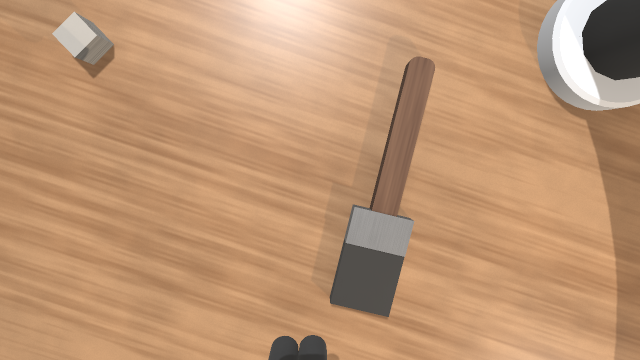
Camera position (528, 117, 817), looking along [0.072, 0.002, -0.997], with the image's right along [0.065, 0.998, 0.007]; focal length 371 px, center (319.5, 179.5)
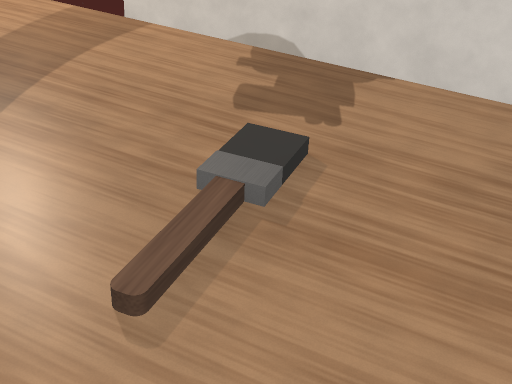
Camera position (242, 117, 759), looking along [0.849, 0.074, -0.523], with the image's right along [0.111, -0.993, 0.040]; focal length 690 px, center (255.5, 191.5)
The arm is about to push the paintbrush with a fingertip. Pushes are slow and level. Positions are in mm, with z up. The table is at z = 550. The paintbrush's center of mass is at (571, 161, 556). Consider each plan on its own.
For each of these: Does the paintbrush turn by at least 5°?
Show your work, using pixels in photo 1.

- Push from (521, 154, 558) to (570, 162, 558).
Center of mass: (383, 209)
Path: (369, 140) to (385, 208)
Looking along the push, its line passes 1 mm left of the center of mass.
The fingertip meets that side 63° from head-on, so it slides along it, and the force ends up left of the center of mass.
That turns it clockwise.
Answer: Yes.

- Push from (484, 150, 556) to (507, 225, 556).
Center of mass: (383, 209)
Path: (361, 86) to (470, 113)
Looking along the push, its line passes 80 mm left of the center of mass.
Pushing on the left turns it clockwise.
Answer: Yes.

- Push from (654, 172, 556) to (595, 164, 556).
Center of mass: (383, 209)
Path: (404, 322) to (390, 242)
The line of the push goes through the center of mass.
The fingertip meets that side 66° from head-on, so it slides along it, and the force ends up left of the center of mass.
That turns it clockwise.
Answer: Yes.
